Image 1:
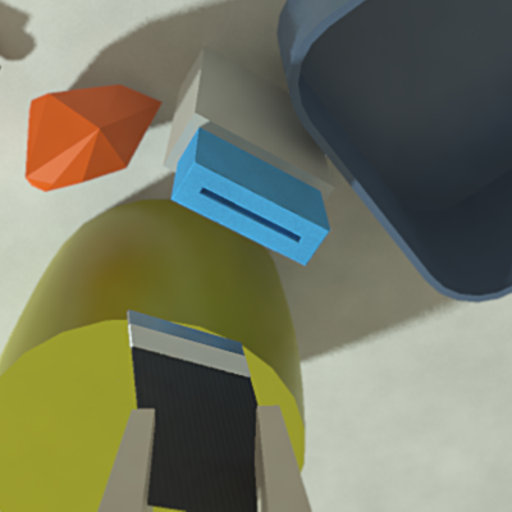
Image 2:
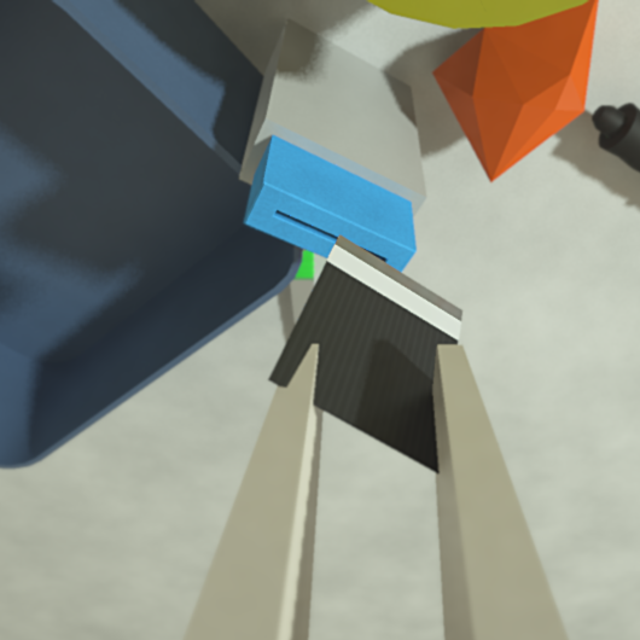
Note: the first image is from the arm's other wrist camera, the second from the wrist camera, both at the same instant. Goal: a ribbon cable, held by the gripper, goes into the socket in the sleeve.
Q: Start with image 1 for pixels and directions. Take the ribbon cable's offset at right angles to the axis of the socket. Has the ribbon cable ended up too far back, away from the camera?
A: Yes
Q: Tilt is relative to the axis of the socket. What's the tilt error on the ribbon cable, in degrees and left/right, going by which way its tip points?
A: 11° left
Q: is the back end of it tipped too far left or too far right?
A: right
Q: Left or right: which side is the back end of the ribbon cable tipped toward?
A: Right
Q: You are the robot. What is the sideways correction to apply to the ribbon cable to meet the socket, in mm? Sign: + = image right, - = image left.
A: +14.3 mm
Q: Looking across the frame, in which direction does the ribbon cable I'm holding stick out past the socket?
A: To the left.
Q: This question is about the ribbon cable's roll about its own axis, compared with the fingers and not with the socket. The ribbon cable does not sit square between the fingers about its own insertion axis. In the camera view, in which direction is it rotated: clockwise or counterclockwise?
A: Clockwise
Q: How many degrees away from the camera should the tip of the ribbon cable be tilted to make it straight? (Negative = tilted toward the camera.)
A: 7°
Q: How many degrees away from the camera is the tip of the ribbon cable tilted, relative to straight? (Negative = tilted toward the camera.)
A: -7°
